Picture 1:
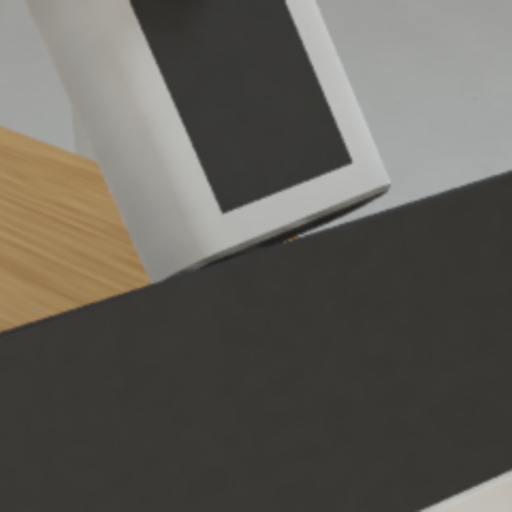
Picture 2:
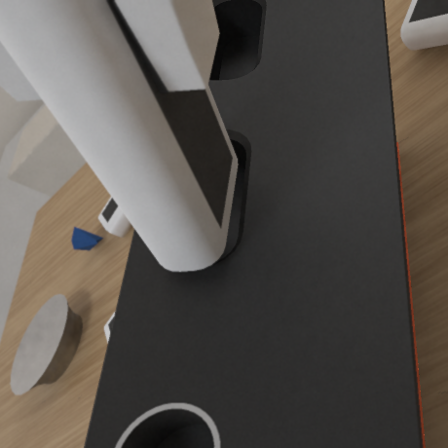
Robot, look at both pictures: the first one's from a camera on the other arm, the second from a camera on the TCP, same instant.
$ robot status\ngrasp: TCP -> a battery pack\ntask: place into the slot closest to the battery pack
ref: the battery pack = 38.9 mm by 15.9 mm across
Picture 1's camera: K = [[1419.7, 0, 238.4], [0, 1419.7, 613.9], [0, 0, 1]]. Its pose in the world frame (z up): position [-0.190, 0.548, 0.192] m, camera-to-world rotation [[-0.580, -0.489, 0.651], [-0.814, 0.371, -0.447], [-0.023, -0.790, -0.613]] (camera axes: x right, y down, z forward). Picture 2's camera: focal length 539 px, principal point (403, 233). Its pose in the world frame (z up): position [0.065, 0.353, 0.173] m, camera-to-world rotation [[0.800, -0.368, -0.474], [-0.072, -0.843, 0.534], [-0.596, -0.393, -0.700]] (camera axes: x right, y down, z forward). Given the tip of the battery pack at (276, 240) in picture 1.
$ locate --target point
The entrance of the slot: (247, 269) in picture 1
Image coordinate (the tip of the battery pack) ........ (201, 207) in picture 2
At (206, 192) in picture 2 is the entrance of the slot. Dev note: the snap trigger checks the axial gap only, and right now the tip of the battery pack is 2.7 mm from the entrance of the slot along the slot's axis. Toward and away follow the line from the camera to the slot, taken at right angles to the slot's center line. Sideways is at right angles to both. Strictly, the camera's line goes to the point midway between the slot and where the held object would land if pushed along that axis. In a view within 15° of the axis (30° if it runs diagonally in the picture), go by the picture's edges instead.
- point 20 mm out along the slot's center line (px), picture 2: (177, 140)
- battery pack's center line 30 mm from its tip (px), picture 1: (187, 35)
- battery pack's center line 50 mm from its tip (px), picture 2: (107, 27)
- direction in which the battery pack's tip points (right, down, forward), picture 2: [0.03, 0.59, 0.81]
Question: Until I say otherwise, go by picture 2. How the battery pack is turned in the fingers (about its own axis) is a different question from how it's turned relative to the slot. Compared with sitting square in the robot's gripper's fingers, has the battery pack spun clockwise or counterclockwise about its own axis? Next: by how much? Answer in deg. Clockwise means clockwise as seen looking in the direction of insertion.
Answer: 0°
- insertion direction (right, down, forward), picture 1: [0.35, 0.93, 0.12]
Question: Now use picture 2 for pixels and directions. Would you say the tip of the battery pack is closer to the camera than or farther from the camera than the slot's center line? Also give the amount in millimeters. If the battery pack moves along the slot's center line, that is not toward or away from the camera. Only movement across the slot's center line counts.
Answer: closer, 6 mm
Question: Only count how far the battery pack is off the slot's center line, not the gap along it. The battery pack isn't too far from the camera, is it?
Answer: No, it isn't.
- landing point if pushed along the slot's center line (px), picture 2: (204, 213)
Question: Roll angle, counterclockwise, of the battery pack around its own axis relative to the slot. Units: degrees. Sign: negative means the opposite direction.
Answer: 0
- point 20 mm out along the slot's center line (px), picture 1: (195, 129)
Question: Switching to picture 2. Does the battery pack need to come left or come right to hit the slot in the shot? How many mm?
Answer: Right, 3 mm
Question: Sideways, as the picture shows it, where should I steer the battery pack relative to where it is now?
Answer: Further right
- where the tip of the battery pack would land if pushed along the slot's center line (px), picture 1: (282, 258)
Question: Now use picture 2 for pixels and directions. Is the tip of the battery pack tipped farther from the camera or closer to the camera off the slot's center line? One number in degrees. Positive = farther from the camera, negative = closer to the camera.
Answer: -3
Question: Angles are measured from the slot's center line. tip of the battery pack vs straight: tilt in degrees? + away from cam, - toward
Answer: -3°
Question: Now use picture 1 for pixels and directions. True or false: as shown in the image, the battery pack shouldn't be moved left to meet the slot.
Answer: False
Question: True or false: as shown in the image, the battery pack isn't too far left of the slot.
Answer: True
